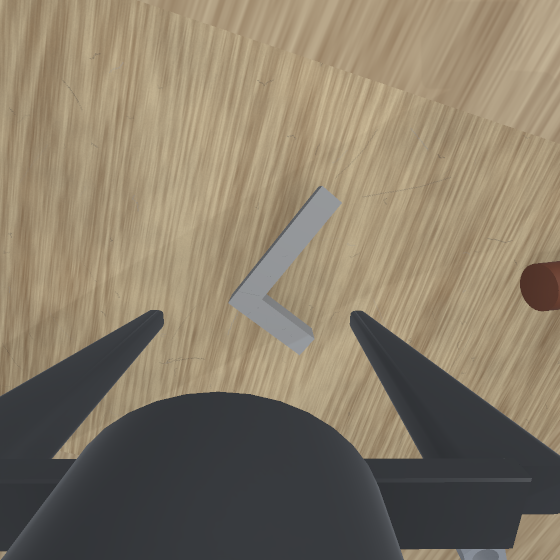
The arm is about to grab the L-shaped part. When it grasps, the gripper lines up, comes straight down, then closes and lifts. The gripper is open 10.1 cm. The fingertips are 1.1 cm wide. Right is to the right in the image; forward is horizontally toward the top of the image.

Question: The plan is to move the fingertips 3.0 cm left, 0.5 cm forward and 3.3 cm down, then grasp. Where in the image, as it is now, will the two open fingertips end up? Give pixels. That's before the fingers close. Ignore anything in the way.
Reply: [132, 291] and [291, 292]

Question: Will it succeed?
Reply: Yes
